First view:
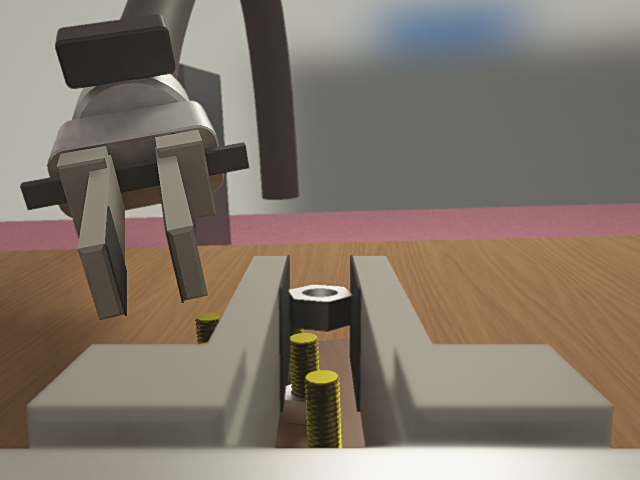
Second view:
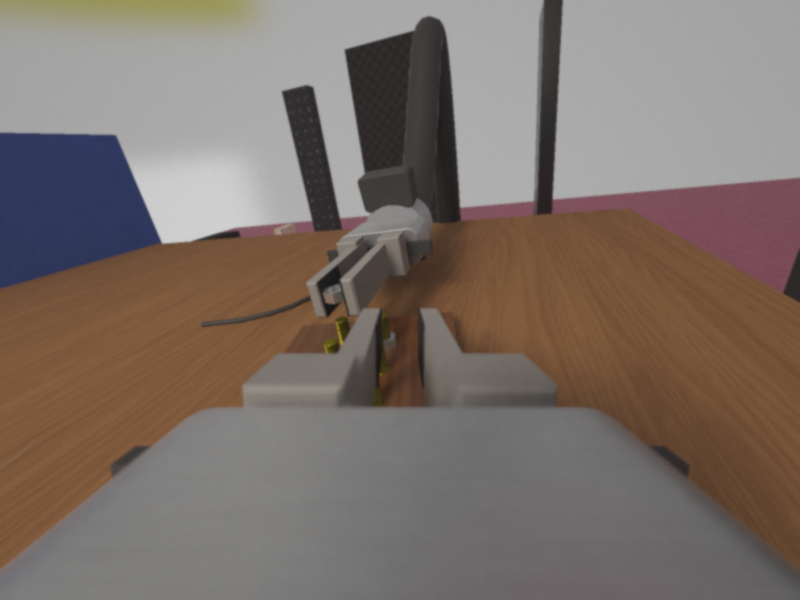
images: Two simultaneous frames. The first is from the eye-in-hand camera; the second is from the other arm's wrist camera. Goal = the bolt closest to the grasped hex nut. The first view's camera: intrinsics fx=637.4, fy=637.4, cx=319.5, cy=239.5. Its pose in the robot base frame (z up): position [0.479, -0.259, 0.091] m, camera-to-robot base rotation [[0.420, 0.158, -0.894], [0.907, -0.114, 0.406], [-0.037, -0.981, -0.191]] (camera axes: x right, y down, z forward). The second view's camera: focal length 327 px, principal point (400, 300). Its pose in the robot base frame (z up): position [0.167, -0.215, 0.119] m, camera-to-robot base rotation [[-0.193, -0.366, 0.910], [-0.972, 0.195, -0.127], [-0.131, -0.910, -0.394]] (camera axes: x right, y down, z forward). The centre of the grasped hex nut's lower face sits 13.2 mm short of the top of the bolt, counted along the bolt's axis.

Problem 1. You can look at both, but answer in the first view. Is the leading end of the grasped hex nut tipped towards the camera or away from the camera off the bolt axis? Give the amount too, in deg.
1 deg towards
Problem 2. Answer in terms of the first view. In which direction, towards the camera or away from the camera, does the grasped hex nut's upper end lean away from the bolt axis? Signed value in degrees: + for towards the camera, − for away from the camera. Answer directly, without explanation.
-1
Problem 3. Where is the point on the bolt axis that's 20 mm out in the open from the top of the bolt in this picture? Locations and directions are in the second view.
(334, 289)
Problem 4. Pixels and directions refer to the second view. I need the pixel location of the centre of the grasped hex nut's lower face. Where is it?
(337, 299)
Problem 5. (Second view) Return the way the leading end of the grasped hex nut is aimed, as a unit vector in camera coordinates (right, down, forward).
[0.17, 0.90, 0.40]
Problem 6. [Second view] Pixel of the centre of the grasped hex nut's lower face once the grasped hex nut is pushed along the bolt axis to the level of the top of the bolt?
(341, 318)
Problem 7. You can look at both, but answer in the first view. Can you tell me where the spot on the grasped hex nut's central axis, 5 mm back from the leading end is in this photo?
(320, 300)
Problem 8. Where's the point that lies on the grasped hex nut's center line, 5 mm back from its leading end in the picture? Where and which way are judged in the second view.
(335, 291)
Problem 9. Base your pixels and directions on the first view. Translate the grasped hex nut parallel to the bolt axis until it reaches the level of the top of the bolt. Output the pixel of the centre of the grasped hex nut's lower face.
(322, 378)
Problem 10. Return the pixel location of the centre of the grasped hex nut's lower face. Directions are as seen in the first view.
(320, 322)
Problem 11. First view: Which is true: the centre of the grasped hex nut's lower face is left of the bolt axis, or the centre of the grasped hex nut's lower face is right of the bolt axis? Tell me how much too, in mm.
0.1 mm right
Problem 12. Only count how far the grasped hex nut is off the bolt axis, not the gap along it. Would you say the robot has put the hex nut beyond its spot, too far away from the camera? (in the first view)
No
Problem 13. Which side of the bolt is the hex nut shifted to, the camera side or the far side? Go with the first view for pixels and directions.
The camera side, 0.9 mm.
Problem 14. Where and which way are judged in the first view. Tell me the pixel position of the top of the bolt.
(321, 376)
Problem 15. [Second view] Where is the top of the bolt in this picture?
(341, 319)
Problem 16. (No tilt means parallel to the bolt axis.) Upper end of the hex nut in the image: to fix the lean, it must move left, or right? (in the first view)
left
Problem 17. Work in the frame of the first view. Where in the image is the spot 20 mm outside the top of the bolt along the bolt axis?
(318, 291)
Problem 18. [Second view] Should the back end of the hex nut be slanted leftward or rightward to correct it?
It should be slanted rightward.
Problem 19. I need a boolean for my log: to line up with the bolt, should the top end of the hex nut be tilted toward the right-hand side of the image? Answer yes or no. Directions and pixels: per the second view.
yes
